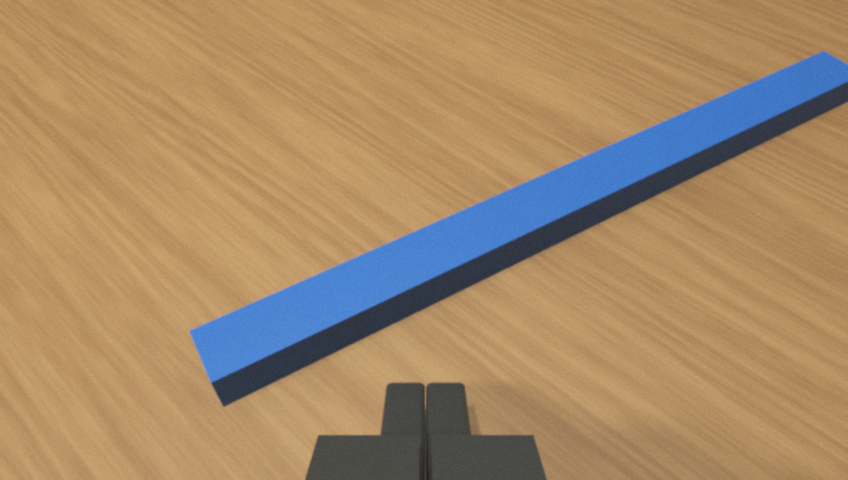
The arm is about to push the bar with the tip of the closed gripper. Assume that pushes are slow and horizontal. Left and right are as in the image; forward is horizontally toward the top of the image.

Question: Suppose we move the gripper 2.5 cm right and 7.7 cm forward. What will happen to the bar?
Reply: It slides, and turns clockwise by about 15° (seen from above).

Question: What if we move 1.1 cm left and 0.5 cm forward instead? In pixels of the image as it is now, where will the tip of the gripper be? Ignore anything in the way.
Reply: (383, 395)

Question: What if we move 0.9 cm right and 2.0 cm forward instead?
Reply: (458, 344)
